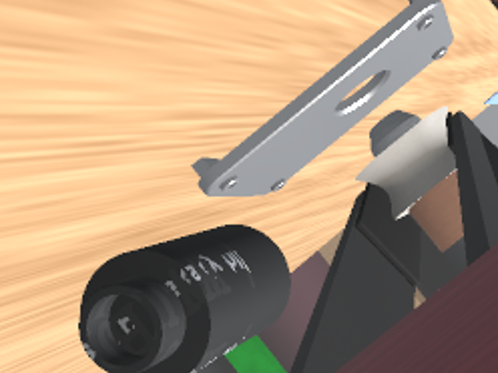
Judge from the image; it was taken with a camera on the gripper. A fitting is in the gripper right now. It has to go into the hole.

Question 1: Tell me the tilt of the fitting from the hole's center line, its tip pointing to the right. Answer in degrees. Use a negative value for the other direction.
0

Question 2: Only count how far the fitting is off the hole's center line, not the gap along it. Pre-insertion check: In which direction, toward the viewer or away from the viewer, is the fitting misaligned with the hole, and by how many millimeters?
Away from the viewer, 12 mm

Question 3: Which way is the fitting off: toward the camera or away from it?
Away from the camera, 12 mm.
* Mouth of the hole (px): x=362, y=93
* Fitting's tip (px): x=384, y=121
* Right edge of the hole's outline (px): x=387, y=73
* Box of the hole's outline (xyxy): [336, 72, 387, 114]
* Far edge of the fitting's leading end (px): x=386, y=124
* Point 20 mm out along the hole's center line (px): x=415, y=159
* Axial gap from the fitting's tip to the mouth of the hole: 6 mm
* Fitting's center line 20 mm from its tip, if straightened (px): x=434, y=183
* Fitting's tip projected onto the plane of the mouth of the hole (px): x=368, y=102
